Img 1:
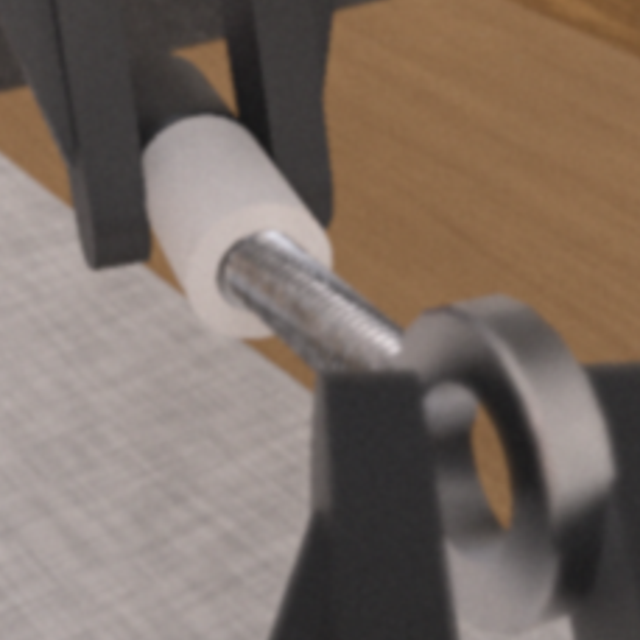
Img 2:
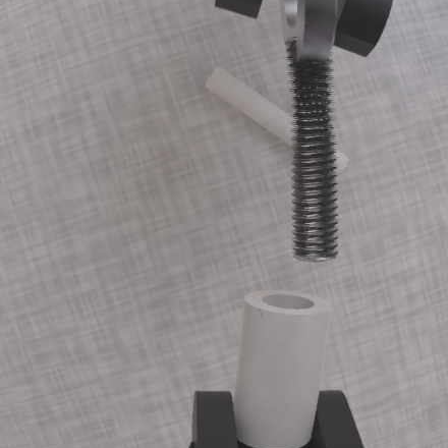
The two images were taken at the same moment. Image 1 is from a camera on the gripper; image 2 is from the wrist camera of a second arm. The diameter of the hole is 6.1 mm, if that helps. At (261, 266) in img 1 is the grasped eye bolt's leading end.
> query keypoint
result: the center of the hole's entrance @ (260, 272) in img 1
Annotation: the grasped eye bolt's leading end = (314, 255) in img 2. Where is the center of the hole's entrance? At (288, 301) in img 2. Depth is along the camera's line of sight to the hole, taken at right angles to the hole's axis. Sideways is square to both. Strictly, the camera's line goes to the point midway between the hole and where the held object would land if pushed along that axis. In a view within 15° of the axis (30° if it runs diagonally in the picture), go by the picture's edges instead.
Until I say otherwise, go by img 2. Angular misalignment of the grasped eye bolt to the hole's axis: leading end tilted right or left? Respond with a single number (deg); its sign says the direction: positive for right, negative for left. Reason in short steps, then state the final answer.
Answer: Leading end at (314, 255)
20 mm back along its center line: (309, 60)
If it were straight, that would be at (327, 63)
The difference has a component of 18.2 px left
At about 9.81 px/mm, that's 18.2 / 9.81 = 1.9 mm
Its tail end leans asin(1.9 / 20) = 5° that way, so its leading end points right
So: 5
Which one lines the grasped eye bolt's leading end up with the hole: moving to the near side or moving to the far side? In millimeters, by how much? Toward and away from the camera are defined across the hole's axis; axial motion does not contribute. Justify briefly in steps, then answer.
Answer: Img 2: leading end at (314, 255), hole at (288, 301)
Img 1: leading end at (261, 266), hole at (260, 272)
Let g be the gap along the axis, d the offset away from img 2's camera, and s the offset to the right in img 2
s ≈ 2.4 mm
In img 2 it looks 5.0 mm out along the axis: 0.97 g + 0.26 d - 0.01 s = 5.0
In img 1 it looks 0.3 mm across the axis (right is positive): -0.65 d - 0.76 s = 0.3
Solving: g = 6.1 mm, d = -3.3 mm
So: 3.3 mm to the far side
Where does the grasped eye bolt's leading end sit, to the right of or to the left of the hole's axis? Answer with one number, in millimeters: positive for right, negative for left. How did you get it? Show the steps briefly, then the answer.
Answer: Leading end at (314, 255), hole at (288, 301)
Gap along the axis ≈ 6.1 mm
Pushed straight in, it lands at (308, 311)
Its miss has a component of 21.5 px right
Scale that way ≈ 9.02 px/mm
Offset = 21.5 / 9.02 = 2.4 mm
So: 2.4
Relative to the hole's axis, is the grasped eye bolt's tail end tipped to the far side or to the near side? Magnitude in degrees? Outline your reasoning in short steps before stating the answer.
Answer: If it were straight, the grasped eye bolt would be seen about 80° from end-on
It's seen about 74° from end-on
Its tail end leans 80 - 74 = 6° to the near side, so its leading end points to the far side
So: 6° to the near side
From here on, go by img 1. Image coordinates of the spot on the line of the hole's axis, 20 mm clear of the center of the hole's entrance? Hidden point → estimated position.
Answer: (360, 431)
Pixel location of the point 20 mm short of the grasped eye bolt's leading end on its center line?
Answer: (415, 401)
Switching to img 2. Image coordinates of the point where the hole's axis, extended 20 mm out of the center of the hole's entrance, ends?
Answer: (302, 122)
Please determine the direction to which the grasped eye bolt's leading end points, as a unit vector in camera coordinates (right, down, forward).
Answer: [0.07, 0.97, 0.22]
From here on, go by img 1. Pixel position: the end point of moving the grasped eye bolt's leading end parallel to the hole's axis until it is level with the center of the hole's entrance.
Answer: (236, 225)
